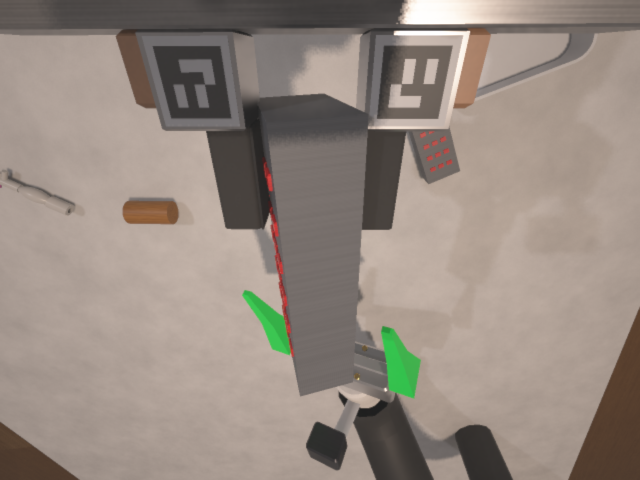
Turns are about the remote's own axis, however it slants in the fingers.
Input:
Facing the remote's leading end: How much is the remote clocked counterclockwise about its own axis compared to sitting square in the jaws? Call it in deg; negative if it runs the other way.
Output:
-15
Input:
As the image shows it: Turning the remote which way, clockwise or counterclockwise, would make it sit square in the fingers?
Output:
clockwise
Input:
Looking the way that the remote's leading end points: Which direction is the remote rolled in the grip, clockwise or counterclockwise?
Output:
counterclockwise
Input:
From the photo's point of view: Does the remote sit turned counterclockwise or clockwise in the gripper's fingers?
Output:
counterclockwise
